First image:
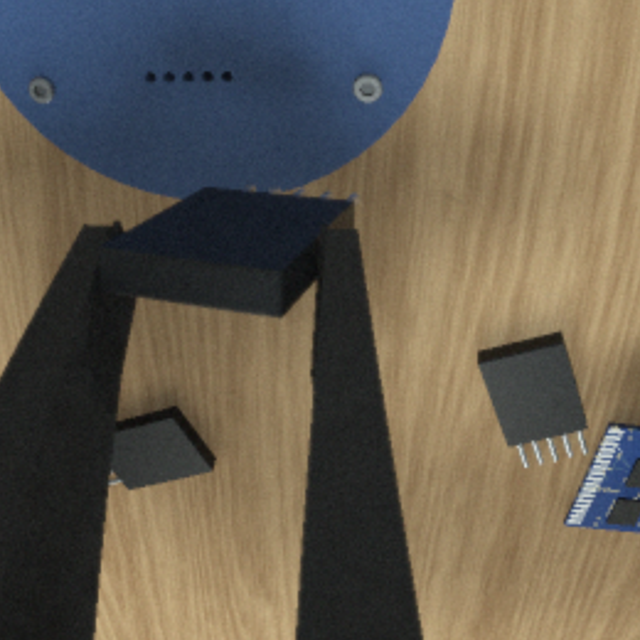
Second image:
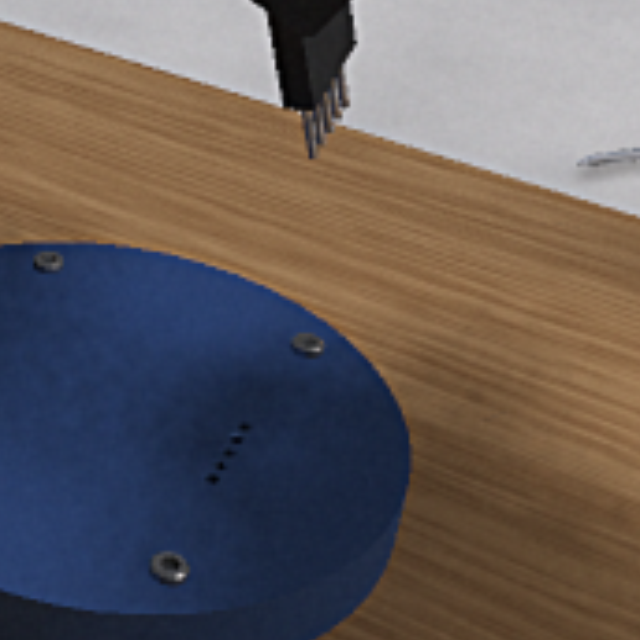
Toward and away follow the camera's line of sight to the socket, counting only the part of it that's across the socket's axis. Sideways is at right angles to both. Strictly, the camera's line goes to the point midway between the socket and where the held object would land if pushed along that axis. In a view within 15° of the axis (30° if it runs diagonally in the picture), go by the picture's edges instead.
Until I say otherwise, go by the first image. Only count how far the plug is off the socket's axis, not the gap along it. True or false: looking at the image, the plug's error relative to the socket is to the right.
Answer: True
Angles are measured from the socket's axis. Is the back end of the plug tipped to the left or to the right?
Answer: left
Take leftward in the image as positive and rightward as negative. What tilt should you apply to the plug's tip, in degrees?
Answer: 15°
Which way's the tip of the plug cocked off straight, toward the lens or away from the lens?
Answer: Away
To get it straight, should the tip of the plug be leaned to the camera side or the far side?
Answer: Lean it 8° to the camera side.
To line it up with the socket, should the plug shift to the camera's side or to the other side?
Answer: the other side
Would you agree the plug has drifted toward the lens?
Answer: Yes
